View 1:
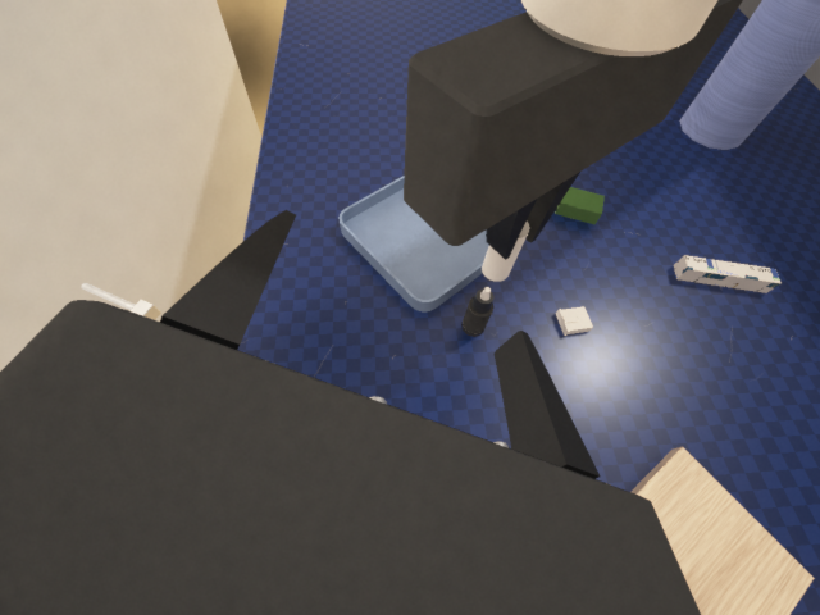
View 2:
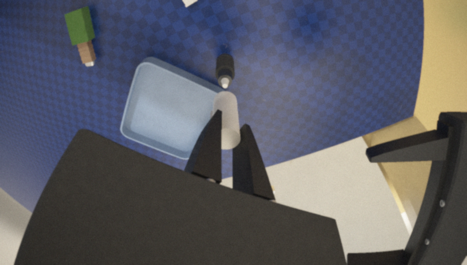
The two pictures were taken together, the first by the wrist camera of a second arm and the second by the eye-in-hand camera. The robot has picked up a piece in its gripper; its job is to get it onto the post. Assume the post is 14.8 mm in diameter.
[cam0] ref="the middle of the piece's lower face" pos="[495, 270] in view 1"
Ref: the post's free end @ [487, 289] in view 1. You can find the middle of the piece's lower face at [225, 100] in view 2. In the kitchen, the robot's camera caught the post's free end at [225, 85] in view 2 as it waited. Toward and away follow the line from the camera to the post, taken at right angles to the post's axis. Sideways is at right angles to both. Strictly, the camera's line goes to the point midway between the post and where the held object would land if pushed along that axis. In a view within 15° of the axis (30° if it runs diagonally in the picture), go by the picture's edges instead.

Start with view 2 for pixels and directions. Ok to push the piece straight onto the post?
Yes. It's lined up and straight, so slide it straight on.

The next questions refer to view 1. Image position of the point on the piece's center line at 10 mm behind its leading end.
[499, 261]

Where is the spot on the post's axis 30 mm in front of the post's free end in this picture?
[497, 265]

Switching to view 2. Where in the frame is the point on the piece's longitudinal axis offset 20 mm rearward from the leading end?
[225, 115]

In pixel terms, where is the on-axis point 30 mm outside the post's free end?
[224, 104]

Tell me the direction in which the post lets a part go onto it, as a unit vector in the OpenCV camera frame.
[-0.01, -0.67, 0.74]

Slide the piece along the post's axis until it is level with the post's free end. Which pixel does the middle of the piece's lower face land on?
[225, 86]

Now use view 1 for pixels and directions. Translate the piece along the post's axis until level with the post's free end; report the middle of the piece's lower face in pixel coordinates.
[487, 289]
